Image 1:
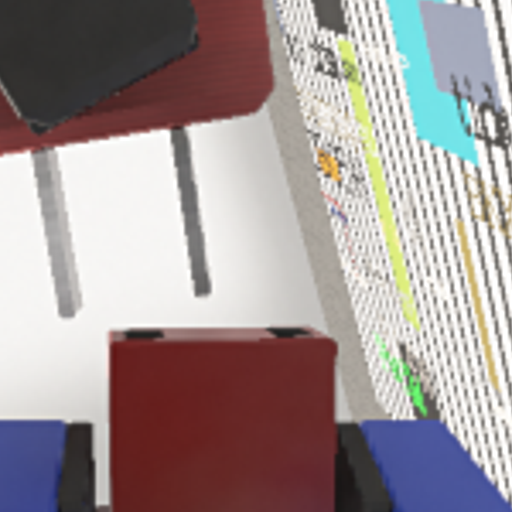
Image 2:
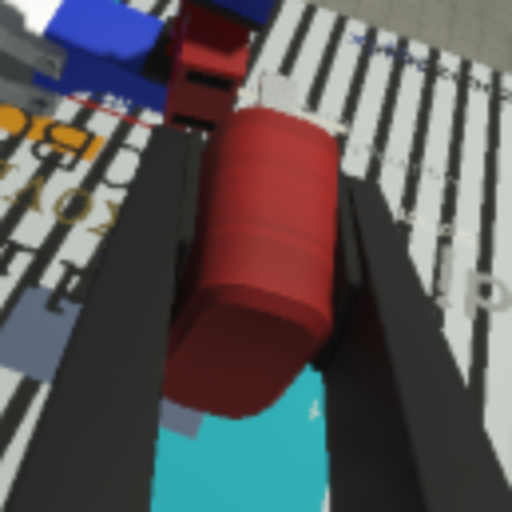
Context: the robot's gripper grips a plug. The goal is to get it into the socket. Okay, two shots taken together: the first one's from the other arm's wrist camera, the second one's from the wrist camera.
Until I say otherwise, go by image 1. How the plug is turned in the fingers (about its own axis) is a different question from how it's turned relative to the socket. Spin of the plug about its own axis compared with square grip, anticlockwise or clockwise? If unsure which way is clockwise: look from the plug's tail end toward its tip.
Clockwise

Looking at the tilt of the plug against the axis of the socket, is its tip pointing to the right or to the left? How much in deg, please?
Right, 9 degrees

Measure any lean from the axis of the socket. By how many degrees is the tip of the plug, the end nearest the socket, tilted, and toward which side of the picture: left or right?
9° to the right

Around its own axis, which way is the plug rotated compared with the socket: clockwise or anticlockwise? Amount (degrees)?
Clockwise, 7 degrees

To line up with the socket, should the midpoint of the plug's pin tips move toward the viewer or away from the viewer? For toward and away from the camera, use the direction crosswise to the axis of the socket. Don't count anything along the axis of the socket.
Toward

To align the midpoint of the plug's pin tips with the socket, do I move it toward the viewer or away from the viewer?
Toward
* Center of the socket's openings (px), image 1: (216,333)
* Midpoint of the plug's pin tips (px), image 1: (137,305)
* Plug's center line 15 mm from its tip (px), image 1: (112,145)
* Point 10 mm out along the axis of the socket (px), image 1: (216,216)
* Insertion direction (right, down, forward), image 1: [0.01, 0.99, 0.16]
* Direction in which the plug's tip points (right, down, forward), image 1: [0.16, 0.97, 0.20]
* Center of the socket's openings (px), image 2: (201,102)
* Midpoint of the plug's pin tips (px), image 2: (265,101)
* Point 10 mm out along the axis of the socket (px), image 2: (193,149)
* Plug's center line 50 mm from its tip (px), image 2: (234,359)
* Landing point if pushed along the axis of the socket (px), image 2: (266,93)
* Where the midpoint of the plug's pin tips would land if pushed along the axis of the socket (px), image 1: (137,323)
